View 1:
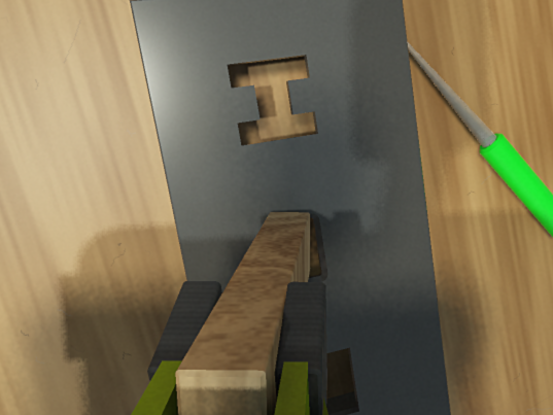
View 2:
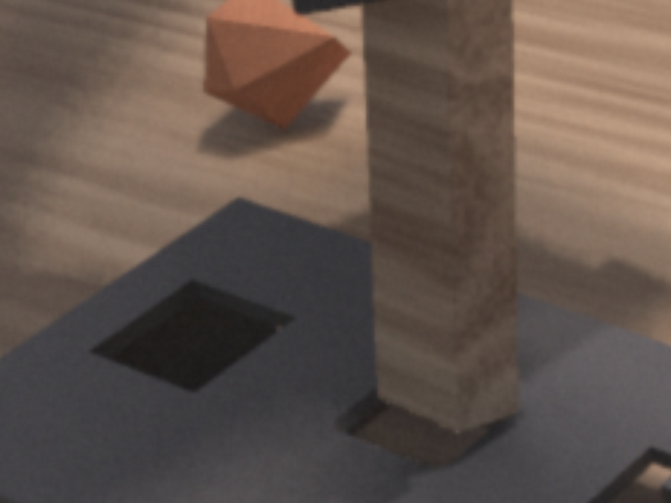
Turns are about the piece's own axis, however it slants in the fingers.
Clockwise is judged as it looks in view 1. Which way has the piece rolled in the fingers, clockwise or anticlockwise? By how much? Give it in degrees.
0 degrees
